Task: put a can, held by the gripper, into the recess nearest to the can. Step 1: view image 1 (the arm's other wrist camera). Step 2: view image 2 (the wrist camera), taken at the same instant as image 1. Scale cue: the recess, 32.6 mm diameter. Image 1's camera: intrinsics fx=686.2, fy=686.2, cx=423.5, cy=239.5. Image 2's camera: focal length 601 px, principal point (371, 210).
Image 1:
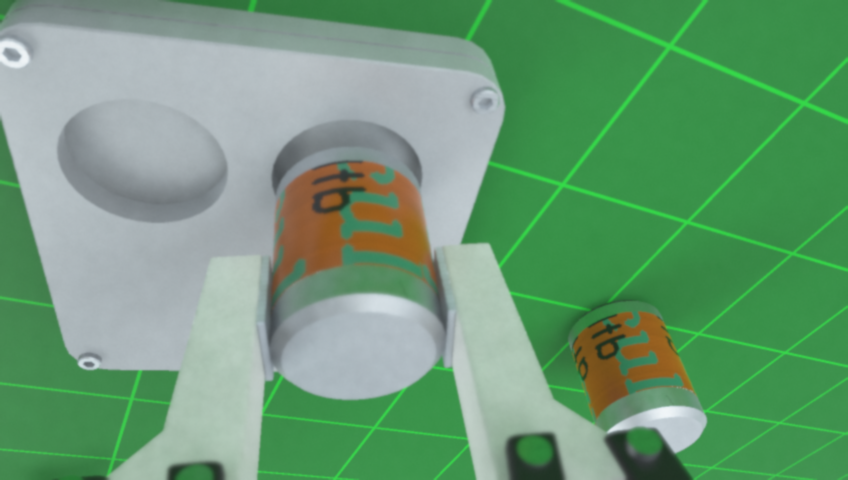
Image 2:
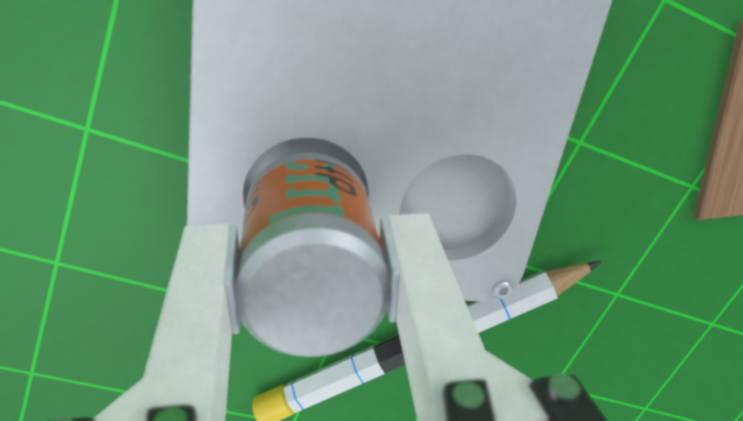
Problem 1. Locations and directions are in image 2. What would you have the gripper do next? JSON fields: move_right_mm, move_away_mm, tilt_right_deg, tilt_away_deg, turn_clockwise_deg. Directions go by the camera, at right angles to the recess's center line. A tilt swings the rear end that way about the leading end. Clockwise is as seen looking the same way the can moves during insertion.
{"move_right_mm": 0.0, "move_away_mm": 0.0, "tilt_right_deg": 0, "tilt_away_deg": 0, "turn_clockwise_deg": 0}
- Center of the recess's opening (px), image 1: (348, 181)
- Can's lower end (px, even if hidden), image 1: (349, 197)
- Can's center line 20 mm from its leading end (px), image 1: (353, 267)
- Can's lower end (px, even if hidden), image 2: (307, 205)
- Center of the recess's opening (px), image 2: (306, 196)
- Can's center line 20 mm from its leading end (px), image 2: (310, 246)
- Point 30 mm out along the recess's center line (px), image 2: (311, 258)
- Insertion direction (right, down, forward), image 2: [-0.13, -0.46, 0.88]
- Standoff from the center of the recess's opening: 0.0052 m
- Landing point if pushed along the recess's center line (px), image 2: (306, 196)
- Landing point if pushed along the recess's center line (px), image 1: (347, 180)
